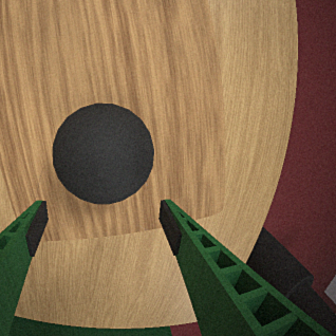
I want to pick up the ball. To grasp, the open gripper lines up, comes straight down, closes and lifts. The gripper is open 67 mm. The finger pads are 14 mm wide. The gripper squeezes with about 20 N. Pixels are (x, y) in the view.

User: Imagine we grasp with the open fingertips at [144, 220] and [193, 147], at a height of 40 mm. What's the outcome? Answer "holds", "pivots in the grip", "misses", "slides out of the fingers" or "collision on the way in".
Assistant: misses
